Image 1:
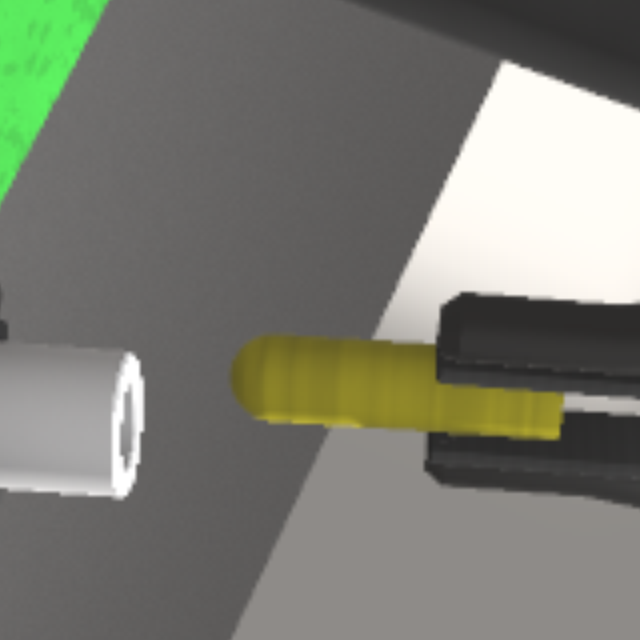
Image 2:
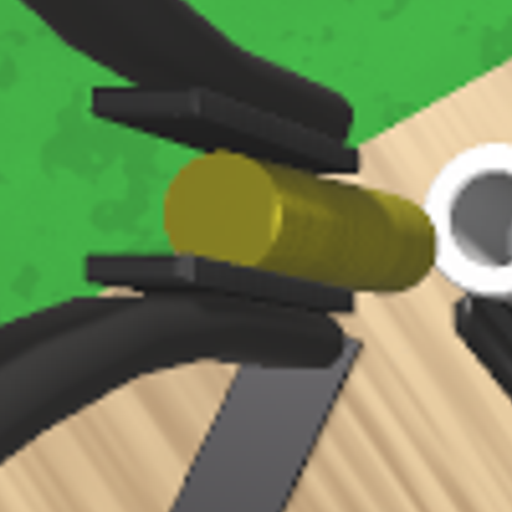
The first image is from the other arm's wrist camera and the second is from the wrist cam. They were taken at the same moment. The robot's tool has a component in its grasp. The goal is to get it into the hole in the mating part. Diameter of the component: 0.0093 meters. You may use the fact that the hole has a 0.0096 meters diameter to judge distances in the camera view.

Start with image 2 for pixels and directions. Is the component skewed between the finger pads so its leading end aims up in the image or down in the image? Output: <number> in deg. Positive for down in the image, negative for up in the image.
-3
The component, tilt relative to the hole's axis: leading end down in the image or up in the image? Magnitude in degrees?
Up, 2 deg
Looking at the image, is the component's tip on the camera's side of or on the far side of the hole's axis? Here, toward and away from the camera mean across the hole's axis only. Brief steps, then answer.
Image 2: leading end at x=405, y=247, hole at x=493, y=219
Image 1: leading end at x=230, y=375, hole at x=129, y=425
Let g be the gap along the axis, d the offset away from image 2's camera, and s the offset downward in image 2
s ≈ 5.3 mm
In image 2 it looks 6.7 mm out along the axis: 0.39 g + 0.92 d - 0.03 s = 6.7
In image 1 it looks 10.3 mm out along the axis: 0.98 g + 0.15 d - 0.08 s = 10.3
Solving: g = 10.5 mm, d = 3.0 mm
So: Far side
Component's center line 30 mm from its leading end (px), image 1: x=511, y=392
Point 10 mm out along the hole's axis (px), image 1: x=223, y=432
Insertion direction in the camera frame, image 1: [-1.00, -0.07, -0.03]
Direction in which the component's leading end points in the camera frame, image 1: [-1.00, -0.07, 0.03]
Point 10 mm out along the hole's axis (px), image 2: x=454, y=205
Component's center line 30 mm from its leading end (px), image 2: x=255, y=219
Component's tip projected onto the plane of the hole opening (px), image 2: x=449, y=260
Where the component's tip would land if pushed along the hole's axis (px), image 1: x=133, y=367
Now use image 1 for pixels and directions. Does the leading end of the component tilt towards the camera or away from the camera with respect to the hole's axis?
Away
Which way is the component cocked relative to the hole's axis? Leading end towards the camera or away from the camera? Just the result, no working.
Away
